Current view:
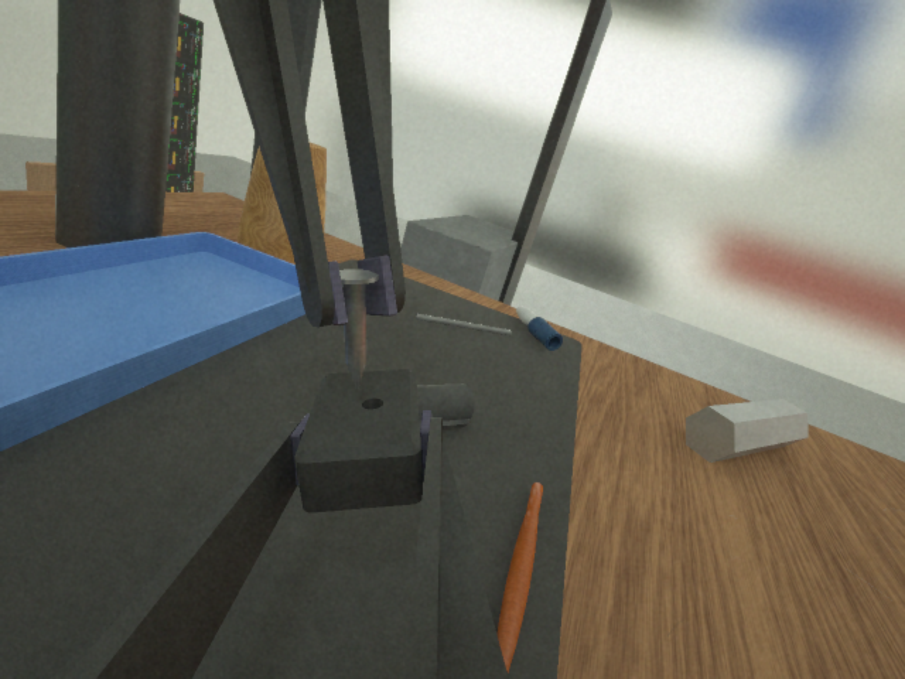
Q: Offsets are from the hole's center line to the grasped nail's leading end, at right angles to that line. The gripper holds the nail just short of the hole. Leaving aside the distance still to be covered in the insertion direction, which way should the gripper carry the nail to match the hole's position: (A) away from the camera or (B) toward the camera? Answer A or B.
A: A

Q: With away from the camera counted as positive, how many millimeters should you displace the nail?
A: 1.5 mm

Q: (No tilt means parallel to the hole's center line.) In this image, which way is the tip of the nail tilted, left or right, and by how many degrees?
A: Left, 4 degrees

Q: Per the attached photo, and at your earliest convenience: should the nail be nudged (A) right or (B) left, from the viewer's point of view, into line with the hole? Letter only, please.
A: A

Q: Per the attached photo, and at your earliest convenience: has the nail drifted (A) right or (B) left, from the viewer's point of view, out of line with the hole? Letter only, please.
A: B

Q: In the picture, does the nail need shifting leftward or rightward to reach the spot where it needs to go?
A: It needs shifting rightward.
